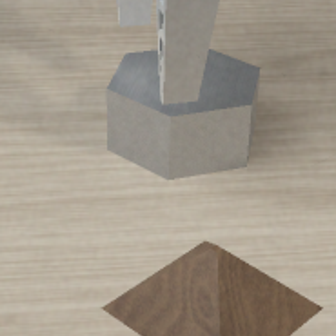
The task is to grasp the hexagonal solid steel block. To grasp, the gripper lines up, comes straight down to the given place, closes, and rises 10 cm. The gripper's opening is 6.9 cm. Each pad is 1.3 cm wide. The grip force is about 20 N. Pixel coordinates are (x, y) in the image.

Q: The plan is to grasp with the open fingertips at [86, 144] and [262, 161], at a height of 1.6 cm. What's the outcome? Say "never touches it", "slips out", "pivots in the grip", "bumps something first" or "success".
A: slips out
